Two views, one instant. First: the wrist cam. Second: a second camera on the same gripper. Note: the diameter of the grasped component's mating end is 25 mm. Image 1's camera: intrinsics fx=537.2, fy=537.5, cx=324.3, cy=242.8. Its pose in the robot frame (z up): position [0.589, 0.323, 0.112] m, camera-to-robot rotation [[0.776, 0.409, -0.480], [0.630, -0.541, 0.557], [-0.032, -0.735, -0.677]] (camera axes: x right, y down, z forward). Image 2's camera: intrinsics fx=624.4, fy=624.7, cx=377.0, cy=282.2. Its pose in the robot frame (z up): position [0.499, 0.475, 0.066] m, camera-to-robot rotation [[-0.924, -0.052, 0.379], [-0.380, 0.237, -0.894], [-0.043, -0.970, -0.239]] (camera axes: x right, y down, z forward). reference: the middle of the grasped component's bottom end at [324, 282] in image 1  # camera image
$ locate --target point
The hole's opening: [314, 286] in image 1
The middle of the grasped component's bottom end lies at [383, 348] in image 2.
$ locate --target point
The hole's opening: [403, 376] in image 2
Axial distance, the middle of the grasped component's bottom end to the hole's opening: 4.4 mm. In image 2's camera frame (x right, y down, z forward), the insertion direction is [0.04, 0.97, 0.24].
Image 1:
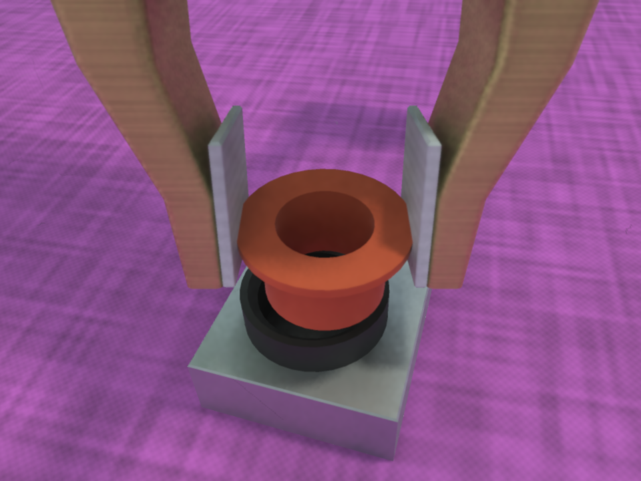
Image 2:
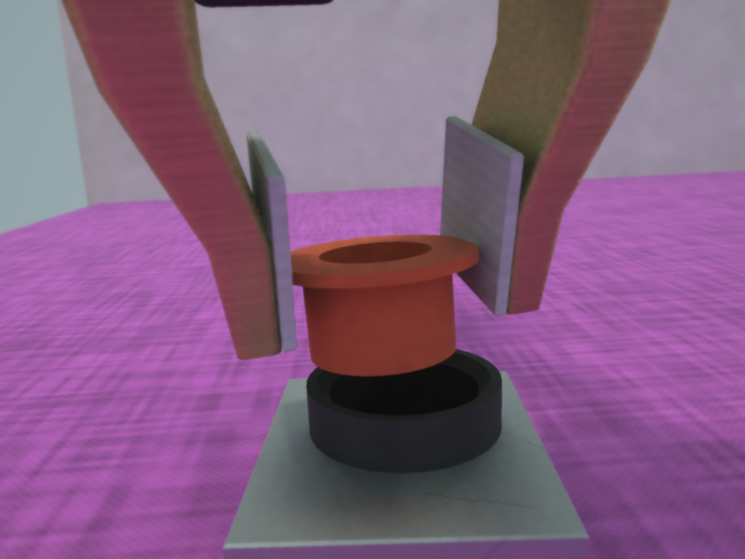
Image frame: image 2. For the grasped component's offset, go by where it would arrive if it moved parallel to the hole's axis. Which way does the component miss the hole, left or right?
left

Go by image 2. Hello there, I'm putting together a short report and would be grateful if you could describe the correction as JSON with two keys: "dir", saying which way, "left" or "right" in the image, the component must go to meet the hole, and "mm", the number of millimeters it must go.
{"dir": "right", "mm": 3.2}

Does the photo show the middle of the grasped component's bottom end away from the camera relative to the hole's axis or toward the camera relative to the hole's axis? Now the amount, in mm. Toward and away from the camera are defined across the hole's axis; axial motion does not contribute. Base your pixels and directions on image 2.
Away, 2.2 mm

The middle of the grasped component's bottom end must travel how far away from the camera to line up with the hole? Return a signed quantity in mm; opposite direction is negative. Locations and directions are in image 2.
-2.2

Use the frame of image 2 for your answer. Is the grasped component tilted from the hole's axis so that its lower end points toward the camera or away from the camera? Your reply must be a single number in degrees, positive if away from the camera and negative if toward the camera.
-1

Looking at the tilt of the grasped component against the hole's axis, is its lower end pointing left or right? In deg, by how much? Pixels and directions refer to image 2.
Right, 2°
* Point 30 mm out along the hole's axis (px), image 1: [306, 174]
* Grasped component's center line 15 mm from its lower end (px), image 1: [324, 229]
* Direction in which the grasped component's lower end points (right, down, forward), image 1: [0.00, 0.72, 0.70]
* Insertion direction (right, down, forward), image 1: [0.03, 0.73, 0.68]
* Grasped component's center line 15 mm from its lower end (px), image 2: [376, 263]
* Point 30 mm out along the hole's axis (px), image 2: [396, 199]
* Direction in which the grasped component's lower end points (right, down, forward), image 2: [0.08, 0.97, 0.22]
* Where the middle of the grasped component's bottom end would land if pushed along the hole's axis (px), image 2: [384, 372]
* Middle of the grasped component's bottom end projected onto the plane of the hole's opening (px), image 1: [325, 296]

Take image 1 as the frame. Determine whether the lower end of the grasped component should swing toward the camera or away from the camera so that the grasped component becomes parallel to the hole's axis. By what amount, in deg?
Toward, 2°

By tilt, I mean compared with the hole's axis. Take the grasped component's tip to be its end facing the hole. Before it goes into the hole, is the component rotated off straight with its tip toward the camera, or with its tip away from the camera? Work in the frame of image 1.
It's rotated with its tip away from the camera.
